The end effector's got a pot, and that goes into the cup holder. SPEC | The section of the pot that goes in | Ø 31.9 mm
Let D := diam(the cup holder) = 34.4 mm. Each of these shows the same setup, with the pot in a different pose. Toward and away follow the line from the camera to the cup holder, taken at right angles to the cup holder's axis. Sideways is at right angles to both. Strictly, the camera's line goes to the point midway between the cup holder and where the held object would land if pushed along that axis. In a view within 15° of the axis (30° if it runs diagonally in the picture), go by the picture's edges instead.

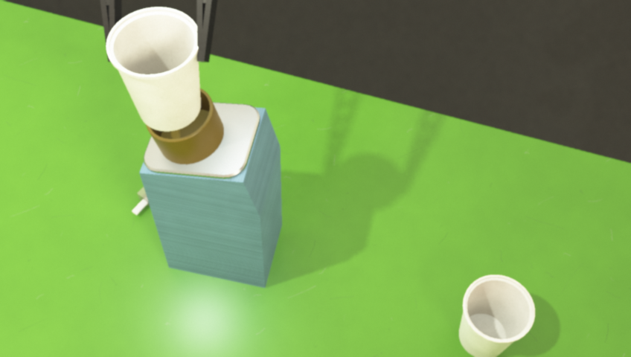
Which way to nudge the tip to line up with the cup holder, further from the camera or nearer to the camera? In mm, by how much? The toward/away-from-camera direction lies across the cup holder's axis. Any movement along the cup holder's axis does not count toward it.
further, 4 mm
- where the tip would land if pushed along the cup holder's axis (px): (176,119)
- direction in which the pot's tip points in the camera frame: [0.01, 0.55, 0.84]

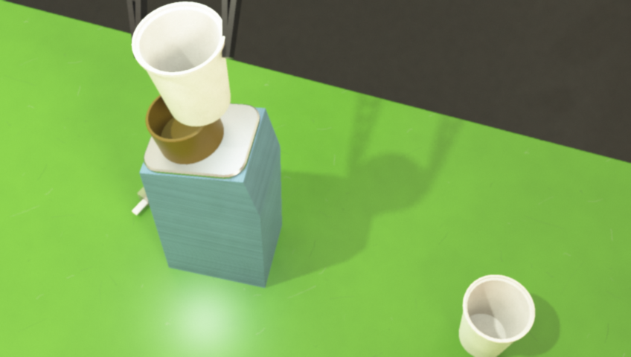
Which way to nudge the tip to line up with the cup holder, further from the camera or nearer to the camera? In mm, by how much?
further, 10 mm
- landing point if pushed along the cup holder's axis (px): (206,114)
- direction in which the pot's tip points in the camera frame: [0.08, 0.51, 0.85]

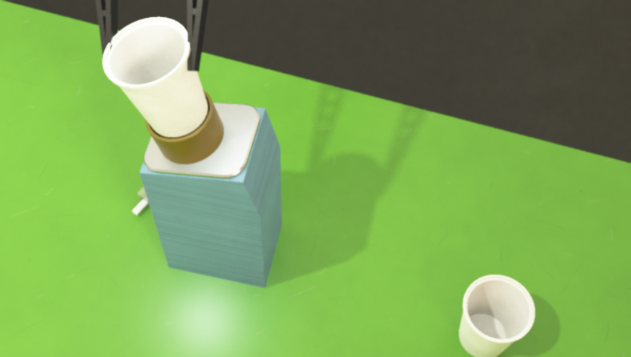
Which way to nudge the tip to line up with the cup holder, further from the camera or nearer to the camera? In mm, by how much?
0 mm
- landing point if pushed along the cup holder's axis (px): (178,112)
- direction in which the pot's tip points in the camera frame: [0.19, 0.53, 0.83]

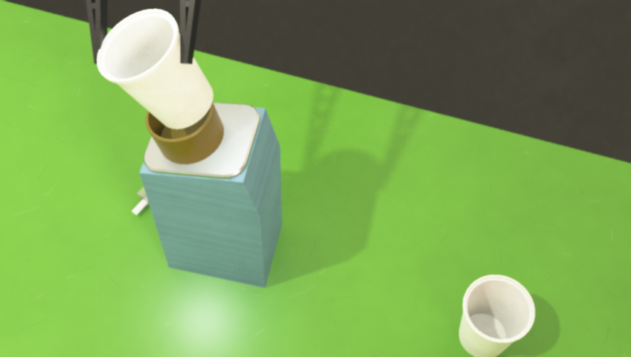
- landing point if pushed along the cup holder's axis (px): (188,109)
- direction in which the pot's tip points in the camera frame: [0.36, 0.50, 0.78]

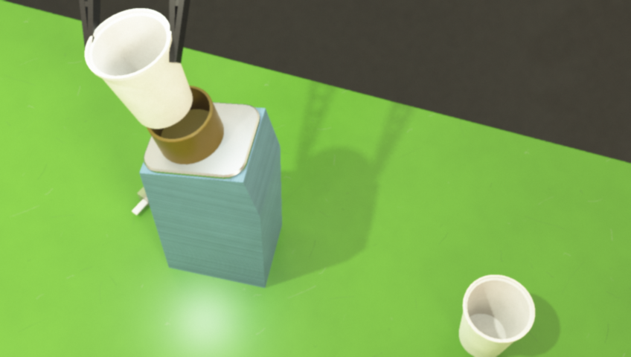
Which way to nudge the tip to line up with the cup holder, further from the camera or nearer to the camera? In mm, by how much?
nearer, 6 mm
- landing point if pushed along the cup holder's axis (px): (166,108)
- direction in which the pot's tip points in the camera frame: [0.20, 0.53, 0.83]
